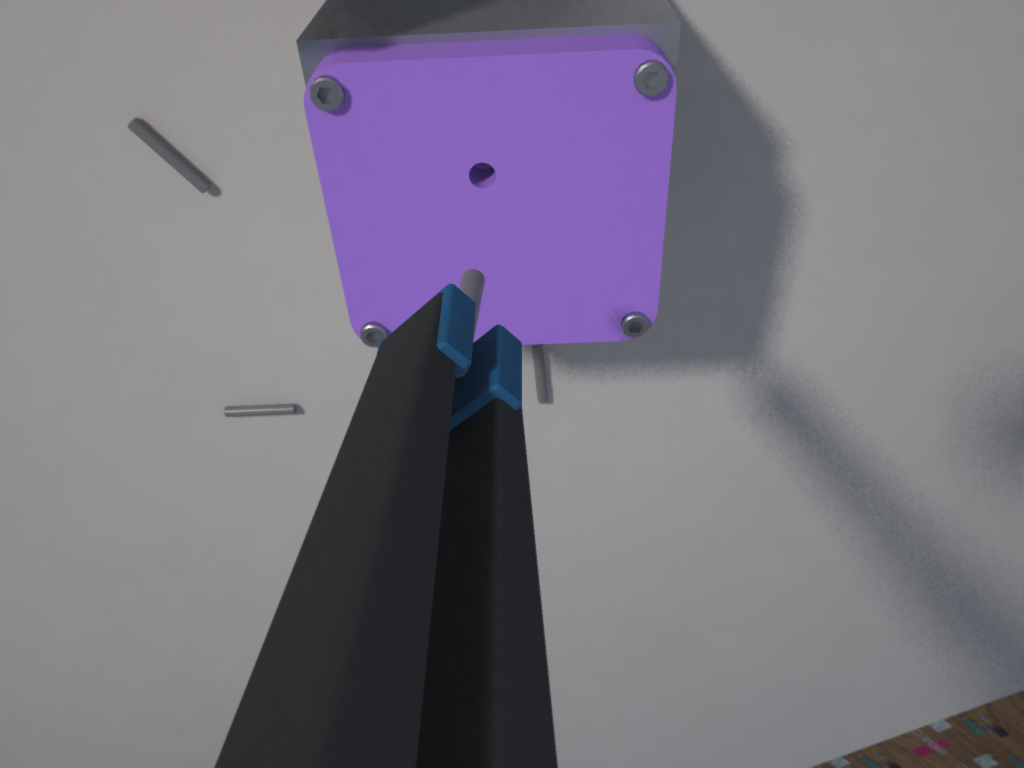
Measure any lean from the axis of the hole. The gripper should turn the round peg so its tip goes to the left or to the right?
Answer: So the tip goes to the left.
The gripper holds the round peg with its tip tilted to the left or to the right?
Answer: The tip is tilted to the right.
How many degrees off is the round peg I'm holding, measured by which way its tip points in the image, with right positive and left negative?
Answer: 4°
